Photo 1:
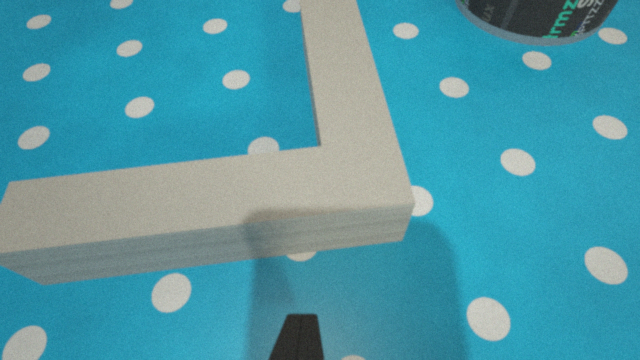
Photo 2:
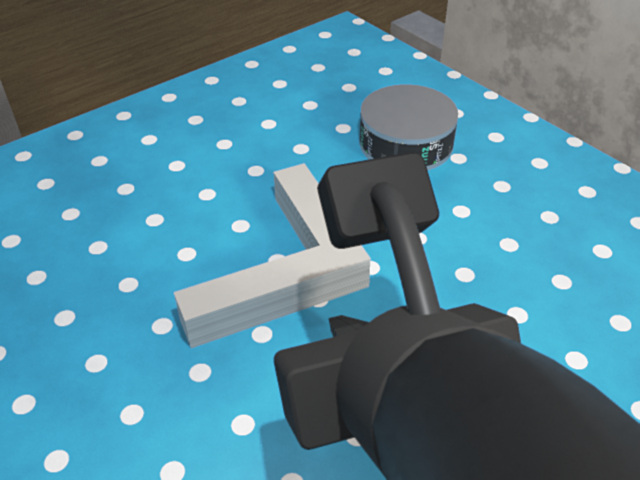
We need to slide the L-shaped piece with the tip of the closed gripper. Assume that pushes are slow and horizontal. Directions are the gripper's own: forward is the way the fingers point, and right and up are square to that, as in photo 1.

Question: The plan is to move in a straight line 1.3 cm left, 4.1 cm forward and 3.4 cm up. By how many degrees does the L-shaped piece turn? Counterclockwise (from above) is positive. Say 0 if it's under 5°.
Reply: 0

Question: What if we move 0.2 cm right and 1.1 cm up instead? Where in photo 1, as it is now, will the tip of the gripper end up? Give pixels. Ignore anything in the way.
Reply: (309, 294)

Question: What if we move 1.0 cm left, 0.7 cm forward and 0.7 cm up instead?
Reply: (273, 292)
